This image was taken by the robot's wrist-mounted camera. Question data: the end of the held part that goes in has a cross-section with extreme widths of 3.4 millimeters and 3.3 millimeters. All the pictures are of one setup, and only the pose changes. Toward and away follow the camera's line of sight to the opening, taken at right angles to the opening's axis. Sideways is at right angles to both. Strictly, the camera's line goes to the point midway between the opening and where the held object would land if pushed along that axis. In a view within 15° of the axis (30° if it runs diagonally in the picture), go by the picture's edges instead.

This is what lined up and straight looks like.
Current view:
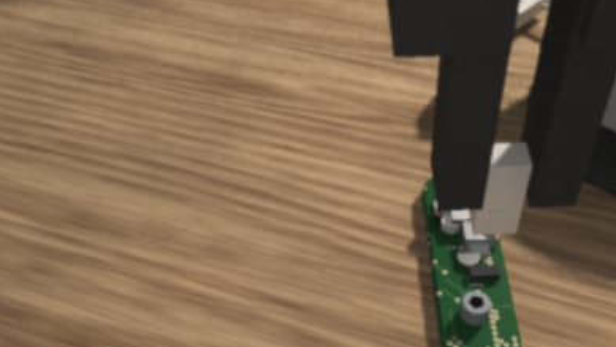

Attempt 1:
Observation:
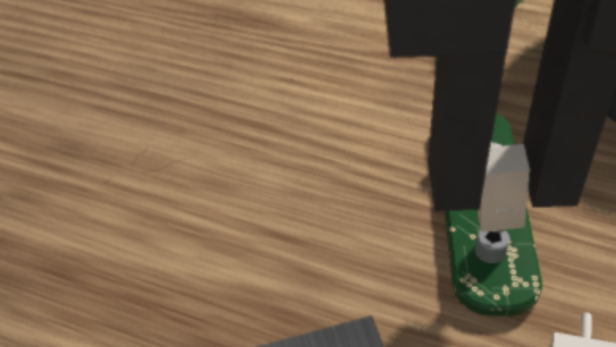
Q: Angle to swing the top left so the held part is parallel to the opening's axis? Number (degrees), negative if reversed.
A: -5
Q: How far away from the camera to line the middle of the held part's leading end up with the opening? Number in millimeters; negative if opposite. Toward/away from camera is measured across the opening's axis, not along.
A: -1
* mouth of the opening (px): (493, 236)
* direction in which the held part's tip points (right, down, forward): [0.17, 0.56, 0.81]

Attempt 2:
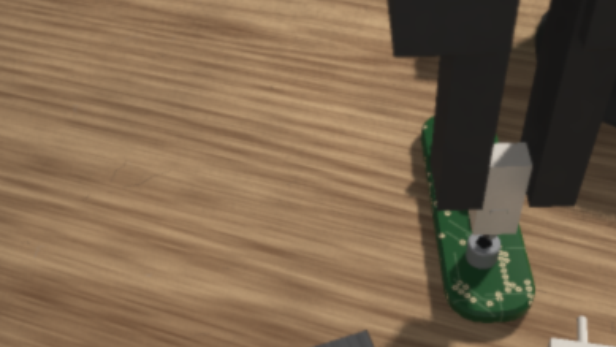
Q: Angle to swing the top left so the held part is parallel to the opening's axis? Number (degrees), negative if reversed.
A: 0
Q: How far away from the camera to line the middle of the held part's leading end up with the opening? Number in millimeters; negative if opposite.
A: -2
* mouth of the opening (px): (484, 242)
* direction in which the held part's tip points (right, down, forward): [0.04, 0.66, 0.75]

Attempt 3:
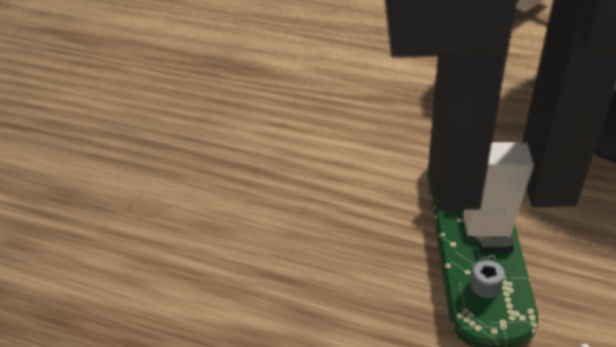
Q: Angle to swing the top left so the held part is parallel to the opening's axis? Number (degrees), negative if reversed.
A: 5
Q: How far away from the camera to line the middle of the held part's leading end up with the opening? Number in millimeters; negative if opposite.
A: -1
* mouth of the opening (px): (488, 271)
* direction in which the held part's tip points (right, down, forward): [-0.05, 0.70, 0.71]

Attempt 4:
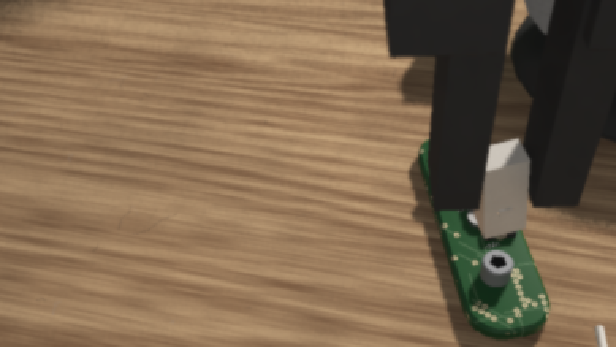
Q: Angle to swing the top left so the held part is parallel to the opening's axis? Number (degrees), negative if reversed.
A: -7
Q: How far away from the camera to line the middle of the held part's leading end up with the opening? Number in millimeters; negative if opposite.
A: 0
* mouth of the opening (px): (498, 261)
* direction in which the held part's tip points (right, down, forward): [0.15, 0.66, 0.73]

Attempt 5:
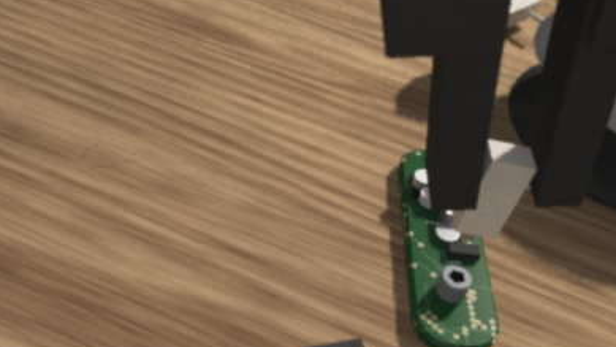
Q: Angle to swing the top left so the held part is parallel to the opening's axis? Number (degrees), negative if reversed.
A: 4
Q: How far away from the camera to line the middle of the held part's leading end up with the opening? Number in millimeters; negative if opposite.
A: -3
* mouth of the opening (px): (457, 276)
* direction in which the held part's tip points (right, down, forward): [-0.24, 0.69, 0.68]

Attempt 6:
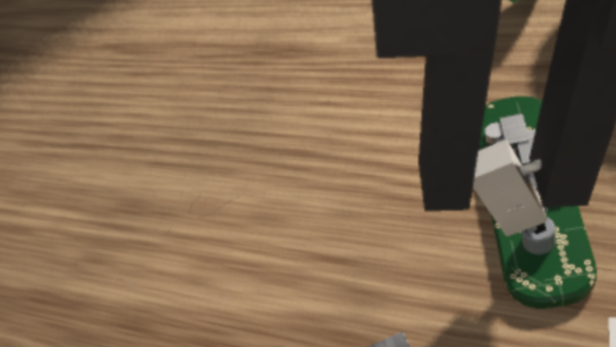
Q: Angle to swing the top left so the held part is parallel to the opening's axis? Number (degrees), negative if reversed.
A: -16
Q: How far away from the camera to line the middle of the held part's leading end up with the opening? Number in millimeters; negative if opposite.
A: 1
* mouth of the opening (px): (537, 227)
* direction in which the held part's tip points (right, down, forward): [0.52, 0.56, 0.64]

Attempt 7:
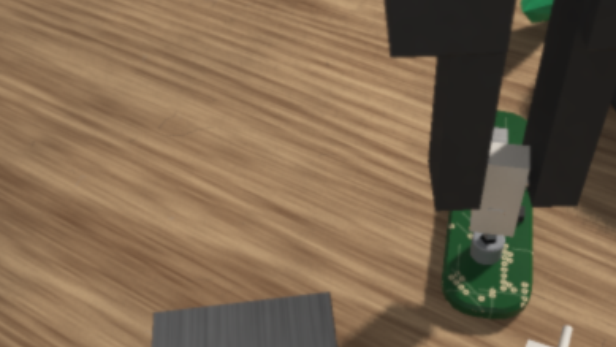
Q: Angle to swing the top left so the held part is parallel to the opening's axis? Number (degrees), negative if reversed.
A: 0
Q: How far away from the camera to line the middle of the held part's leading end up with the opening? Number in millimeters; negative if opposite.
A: 0
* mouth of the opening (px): (488, 238)
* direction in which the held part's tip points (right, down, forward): [0.03, 0.66, 0.75]
